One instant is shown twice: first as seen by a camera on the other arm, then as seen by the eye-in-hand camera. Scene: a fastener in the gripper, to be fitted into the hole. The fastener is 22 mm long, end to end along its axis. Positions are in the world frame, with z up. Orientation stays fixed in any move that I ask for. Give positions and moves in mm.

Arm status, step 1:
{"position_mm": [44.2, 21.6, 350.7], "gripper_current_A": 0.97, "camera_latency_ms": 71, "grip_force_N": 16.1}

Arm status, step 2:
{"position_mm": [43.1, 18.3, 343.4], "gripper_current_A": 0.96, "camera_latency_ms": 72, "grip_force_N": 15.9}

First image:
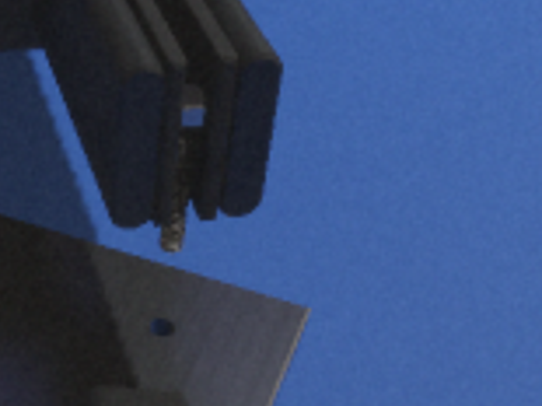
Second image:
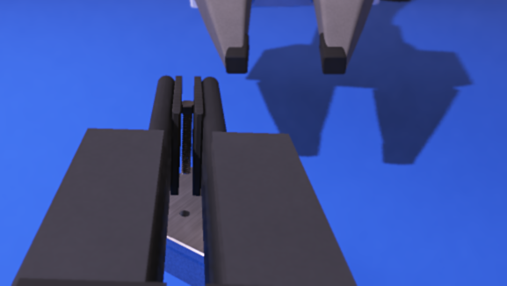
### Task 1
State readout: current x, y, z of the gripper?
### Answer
[43.1, 18.3, 343.4]
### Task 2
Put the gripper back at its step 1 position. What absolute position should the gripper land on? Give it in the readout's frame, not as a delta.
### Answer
[44.2, 21.6, 350.7]
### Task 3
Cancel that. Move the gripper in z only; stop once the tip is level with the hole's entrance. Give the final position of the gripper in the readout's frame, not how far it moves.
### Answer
[43.1, 18.3, 329.6]
